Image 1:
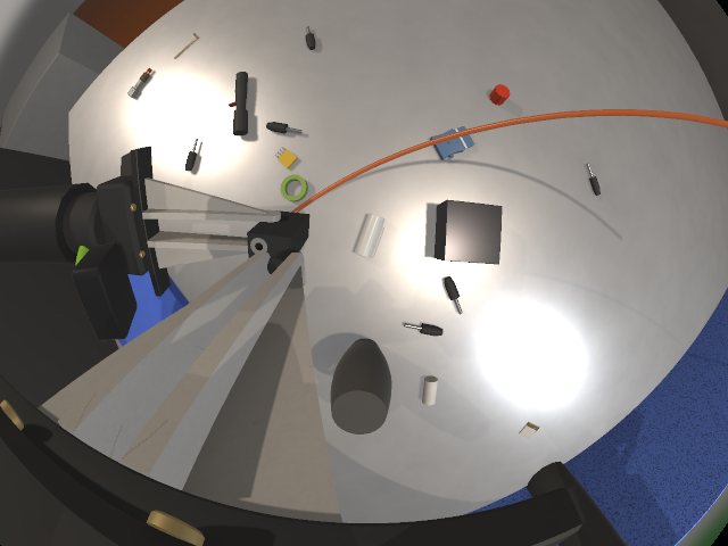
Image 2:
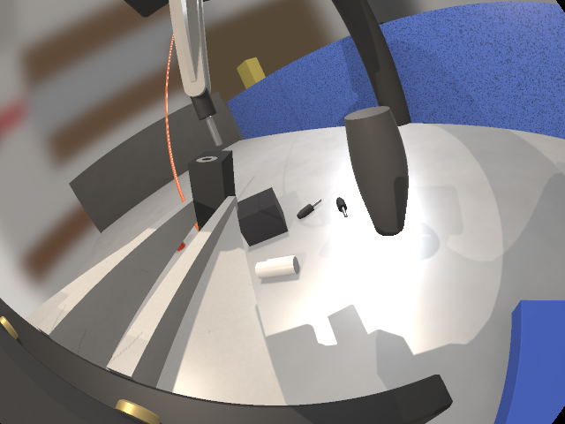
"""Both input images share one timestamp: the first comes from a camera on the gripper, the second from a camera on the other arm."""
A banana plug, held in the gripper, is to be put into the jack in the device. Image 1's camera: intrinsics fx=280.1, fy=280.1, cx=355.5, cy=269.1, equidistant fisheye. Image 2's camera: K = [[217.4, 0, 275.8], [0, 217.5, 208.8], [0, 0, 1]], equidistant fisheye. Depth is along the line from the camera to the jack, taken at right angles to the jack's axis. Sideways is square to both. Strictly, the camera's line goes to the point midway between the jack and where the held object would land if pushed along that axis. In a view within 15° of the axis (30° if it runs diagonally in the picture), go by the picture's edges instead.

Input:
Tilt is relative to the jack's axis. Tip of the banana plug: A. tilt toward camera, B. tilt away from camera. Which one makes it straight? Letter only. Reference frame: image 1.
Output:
A

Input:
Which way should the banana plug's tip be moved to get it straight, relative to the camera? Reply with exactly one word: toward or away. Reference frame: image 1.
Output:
toward

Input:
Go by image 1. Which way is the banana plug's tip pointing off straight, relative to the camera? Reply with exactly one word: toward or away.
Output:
away

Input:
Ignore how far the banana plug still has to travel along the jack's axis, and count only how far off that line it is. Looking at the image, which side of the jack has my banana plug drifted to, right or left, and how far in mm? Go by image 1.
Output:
Right, 19.5 mm
